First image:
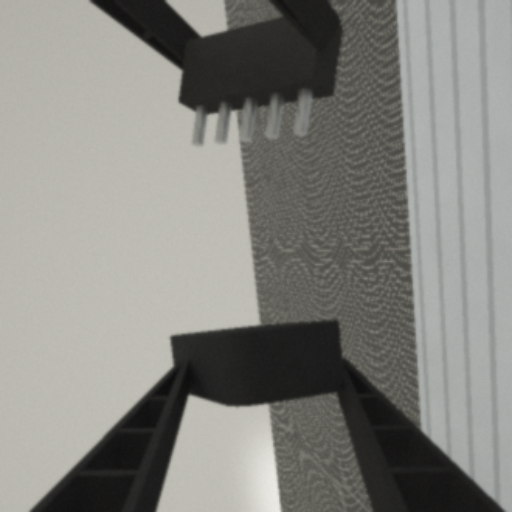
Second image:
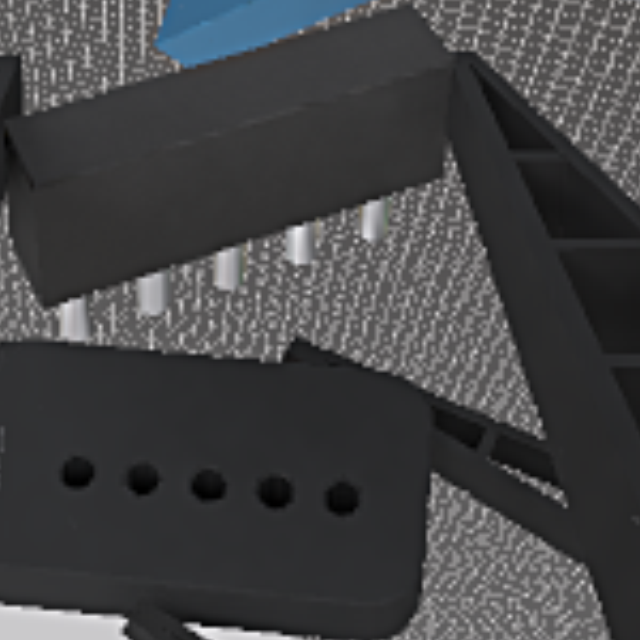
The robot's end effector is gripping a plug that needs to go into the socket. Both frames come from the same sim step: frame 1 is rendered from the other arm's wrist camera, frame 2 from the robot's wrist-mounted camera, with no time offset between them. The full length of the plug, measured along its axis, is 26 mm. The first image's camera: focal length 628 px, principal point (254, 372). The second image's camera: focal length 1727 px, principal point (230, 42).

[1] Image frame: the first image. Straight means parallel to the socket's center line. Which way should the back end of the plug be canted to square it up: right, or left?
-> It should be canted left.
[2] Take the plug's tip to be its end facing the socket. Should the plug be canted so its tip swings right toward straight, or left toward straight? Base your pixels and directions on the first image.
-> Right
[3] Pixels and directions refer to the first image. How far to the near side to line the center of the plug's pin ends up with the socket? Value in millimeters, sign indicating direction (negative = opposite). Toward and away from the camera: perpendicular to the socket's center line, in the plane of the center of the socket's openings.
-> -2.4
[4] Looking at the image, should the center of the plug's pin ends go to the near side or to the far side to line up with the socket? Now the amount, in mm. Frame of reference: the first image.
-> 2.4 mm to the far side
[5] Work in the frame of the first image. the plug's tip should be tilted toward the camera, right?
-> no
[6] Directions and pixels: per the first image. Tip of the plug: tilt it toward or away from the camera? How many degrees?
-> Away, 3°
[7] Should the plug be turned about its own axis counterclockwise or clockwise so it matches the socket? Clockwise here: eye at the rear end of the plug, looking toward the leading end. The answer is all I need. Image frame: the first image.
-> Clockwise
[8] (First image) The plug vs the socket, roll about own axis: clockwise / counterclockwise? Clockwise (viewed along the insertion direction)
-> Counterclockwise
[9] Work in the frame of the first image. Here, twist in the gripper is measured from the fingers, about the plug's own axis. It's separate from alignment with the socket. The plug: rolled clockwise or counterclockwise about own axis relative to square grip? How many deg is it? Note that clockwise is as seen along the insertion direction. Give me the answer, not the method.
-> 24 deg counterclockwise
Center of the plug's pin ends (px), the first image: (245, 139)
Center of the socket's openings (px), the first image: (240, 329)
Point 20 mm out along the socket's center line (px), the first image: (231, 249)
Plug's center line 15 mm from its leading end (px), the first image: (254, 77)
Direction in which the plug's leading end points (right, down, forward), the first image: [-0.14, 0.99, 0.04]
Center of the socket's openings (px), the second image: (208, 484)
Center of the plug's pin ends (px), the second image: (228, 277)
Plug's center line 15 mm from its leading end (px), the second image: (231, 171)
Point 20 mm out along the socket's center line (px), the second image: (196, 420)
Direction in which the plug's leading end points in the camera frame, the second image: [-0.02, 0.75, 0.66]
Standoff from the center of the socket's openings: 45.7 mm
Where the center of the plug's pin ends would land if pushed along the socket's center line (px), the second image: (250, 447)
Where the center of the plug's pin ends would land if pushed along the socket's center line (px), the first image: (265, 326)
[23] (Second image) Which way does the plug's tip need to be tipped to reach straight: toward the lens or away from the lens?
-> Away from the lens, by 13°.
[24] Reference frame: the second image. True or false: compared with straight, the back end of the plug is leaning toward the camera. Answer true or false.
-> false
